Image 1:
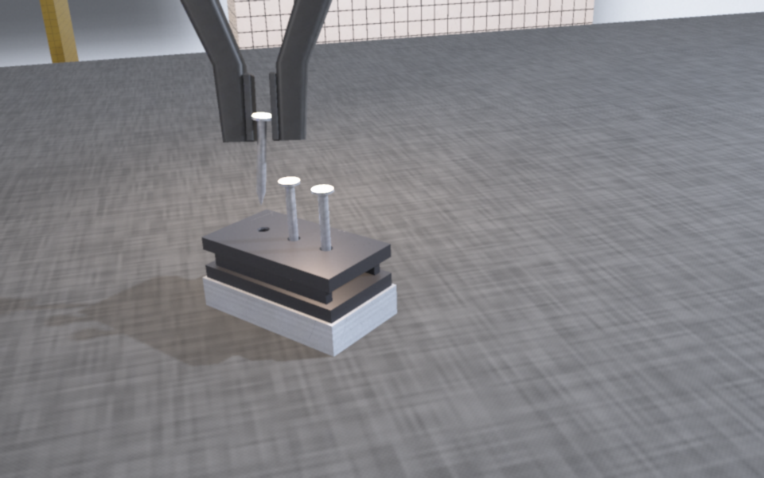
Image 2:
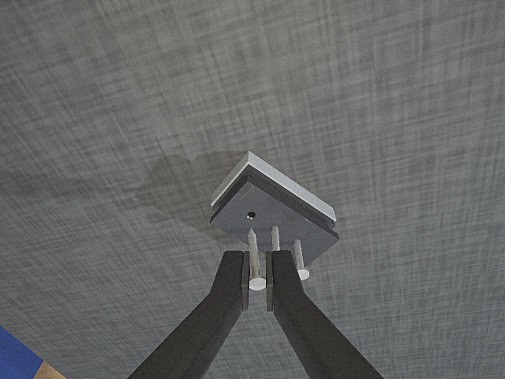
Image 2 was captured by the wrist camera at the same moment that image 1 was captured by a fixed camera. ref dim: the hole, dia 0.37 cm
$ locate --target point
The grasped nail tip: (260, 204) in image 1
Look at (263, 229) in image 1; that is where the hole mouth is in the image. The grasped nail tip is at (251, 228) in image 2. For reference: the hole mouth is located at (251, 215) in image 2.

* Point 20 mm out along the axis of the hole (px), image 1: (258, 176)
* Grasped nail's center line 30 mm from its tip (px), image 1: (262, 121)
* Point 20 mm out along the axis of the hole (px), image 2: (250, 244)
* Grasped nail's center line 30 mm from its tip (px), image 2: (257, 279)
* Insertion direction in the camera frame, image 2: [0.02, -0.56, 0.83]
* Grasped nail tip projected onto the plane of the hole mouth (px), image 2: (251, 215)
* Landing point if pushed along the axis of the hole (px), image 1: (263, 229)

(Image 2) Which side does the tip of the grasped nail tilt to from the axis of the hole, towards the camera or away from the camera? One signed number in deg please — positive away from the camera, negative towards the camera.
0

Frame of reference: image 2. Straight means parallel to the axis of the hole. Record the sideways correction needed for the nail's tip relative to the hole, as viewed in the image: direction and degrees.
Right, 6°

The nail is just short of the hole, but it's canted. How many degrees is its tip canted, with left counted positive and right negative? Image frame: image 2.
+6°

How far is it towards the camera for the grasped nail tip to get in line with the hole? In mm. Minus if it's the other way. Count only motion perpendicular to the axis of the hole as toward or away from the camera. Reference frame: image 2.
0.0
